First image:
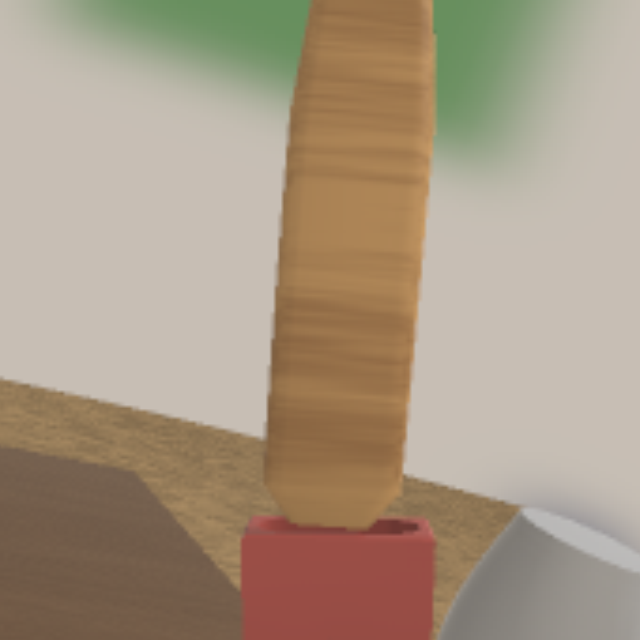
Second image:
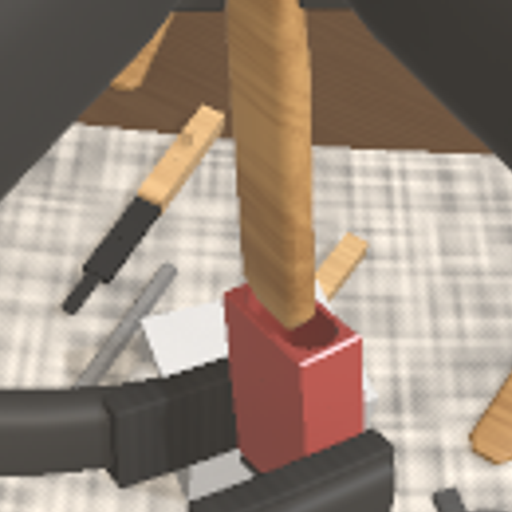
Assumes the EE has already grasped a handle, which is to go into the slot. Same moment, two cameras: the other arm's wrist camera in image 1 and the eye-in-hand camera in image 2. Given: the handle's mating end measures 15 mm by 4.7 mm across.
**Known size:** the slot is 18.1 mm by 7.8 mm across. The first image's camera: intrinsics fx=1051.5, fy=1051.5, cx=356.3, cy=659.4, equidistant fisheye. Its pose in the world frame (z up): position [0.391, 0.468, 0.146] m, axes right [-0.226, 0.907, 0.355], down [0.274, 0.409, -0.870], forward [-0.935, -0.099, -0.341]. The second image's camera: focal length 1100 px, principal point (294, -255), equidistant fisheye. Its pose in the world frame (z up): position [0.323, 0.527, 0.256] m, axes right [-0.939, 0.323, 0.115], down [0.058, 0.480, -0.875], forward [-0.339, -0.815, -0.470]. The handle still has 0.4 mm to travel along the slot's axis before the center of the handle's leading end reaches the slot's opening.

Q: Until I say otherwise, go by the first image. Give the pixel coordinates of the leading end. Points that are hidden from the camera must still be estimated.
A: (328, 523)
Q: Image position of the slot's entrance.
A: (338, 525)
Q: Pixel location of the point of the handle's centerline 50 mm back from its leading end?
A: (367, 63)
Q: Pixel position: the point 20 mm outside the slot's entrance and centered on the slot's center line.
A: (341, 343)
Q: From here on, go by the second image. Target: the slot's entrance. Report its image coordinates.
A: (289, 313)
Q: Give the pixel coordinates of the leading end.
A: (279, 310)
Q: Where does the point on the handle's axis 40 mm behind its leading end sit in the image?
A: (268, 80)
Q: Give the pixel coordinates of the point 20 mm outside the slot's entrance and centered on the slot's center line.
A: (282, 202)
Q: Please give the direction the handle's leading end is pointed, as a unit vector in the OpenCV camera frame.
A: [0.03, 0.97, 0.25]
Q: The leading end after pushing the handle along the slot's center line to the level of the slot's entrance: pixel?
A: (279, 312)
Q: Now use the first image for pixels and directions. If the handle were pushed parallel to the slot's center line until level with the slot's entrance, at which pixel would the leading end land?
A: (328, 527)
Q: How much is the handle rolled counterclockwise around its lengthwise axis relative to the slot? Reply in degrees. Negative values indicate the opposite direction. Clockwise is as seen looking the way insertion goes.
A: -1
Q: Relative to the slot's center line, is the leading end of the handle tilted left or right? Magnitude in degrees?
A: left, 4°
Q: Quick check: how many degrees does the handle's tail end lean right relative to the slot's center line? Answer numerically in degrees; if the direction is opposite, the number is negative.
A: 4
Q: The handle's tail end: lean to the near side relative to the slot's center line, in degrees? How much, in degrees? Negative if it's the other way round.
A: 1
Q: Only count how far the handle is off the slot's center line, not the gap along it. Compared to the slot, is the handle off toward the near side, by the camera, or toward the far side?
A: Toward the near side, 1 mm.
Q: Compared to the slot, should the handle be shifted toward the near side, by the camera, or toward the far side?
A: Toward the far side, 1 mm.
